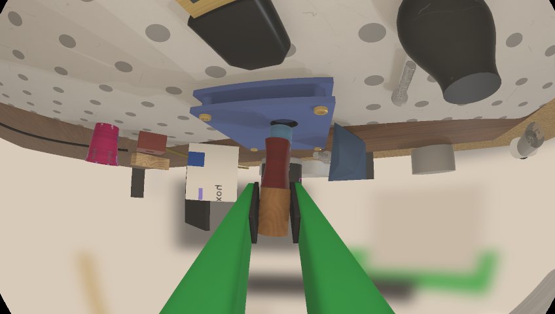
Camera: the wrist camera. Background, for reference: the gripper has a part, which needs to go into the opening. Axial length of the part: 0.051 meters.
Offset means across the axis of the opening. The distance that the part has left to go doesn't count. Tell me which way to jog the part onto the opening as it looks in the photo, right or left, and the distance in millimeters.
Right, 1.4 millimeters
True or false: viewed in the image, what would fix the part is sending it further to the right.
True
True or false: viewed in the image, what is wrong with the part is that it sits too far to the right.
False
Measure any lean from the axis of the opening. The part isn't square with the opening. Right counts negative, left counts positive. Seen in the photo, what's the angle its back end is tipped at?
3°
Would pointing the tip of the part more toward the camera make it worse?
No
